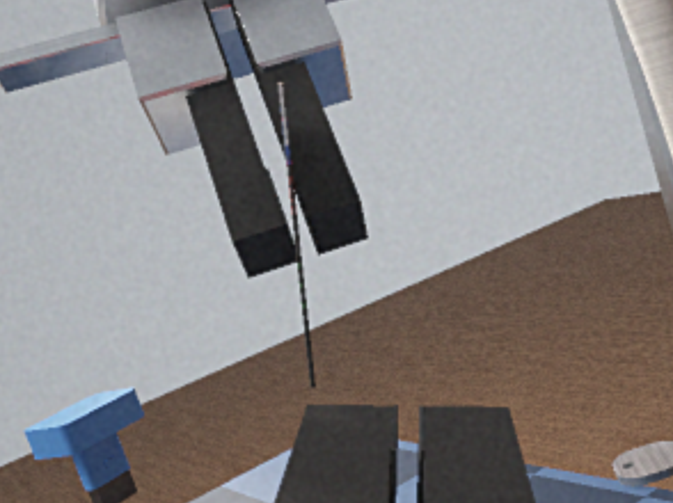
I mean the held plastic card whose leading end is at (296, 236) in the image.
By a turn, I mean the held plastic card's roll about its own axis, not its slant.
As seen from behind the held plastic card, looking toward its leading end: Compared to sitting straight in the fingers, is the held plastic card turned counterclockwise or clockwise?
Counterclockwise
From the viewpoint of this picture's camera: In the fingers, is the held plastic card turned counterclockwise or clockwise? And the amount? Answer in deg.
Clockwise, 13 degrees
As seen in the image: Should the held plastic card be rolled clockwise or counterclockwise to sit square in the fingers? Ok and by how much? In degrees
Counterclockwise, 13 degrees
